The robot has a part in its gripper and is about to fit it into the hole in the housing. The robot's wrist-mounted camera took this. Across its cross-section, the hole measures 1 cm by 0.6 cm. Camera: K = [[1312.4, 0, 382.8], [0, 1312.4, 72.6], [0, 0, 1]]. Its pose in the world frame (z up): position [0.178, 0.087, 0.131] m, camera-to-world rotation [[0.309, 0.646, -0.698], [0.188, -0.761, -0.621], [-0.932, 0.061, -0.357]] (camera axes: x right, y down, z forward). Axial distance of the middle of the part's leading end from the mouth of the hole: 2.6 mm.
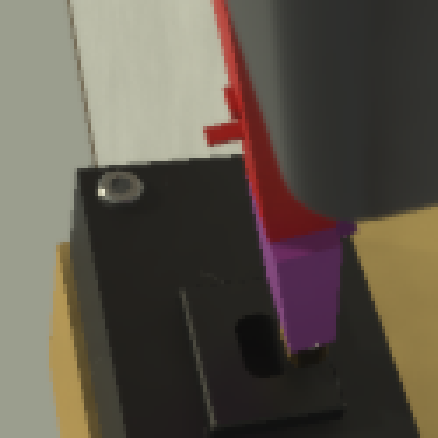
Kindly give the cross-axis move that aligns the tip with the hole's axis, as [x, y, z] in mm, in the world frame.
[-1.3, 0.1, 5.0]

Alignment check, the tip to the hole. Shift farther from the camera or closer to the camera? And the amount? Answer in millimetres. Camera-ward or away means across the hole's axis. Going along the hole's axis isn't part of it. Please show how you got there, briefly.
Tip at (303, 338), hole at (261, 345)
Gap along the axis ≈ 2.6 mm
Pushed straight in, it lands at (299, 348)
Its miss has a component of 7.7 px farther from the camera
Scale that way ≈ 6.27 px/mm
Offset = 7.7 / 6.27 = 1.2 mm
Final answer: closer, 1.2 mm

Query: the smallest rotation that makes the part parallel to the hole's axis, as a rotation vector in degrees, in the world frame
[-13, 1, -1]

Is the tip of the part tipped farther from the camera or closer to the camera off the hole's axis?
farther

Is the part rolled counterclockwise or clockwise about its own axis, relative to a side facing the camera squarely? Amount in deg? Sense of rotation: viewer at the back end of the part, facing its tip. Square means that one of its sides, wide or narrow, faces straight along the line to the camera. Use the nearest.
counterclockwise, 11°

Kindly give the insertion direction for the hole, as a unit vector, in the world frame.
[-0.09, -1.00, 0.00]

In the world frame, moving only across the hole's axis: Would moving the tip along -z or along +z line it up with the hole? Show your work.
Move right ≈ -5.1 mm, along [0.47, -0.04, -0.88]
Move farther from the camera ≈ -1.2 mm, along [-0.88, 0.08, -0.47]
z: -5.1 × -0.88 + -1.2 × -0.47 = 5.1 mm
Final answer: +z

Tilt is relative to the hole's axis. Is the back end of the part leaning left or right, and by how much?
Left, 12°
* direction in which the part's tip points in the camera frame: [0.00, 0.68, 0.73]
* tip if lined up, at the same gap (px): (264, 334)
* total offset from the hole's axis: 5.2 mm
